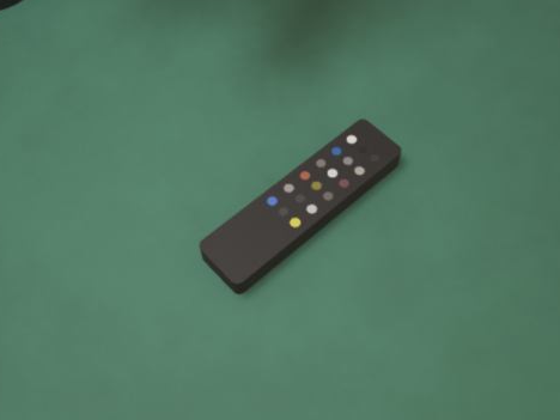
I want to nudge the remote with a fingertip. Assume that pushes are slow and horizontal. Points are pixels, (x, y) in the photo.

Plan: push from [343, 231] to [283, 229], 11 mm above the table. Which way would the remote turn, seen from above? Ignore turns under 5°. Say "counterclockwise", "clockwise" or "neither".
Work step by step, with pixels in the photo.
In the photo, it goes mostly left.
The center of mass is at [304, 201].
The push's line passes below the center of mass.
Pushing left, below the center of mass, turns it clockwise.
Answer: clockwise
